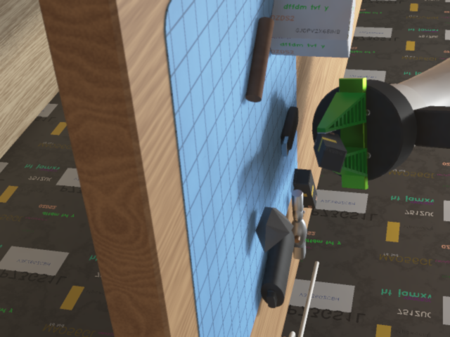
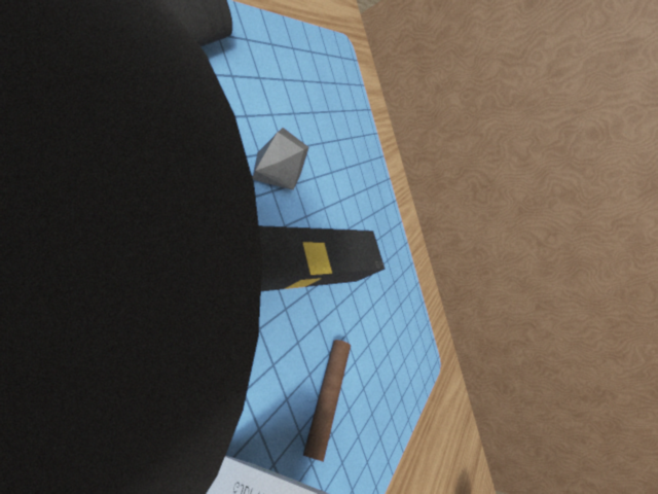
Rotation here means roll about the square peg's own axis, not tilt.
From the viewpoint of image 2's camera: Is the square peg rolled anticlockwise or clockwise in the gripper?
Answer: anticlockwise
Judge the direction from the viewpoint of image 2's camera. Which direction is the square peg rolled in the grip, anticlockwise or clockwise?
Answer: anticlockwise
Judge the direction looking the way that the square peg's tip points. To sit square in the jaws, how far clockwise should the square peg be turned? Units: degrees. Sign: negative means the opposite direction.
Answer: 19
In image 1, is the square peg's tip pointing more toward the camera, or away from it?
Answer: toward
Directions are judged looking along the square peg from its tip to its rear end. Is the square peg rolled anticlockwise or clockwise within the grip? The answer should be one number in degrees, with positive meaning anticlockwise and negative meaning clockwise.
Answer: -19
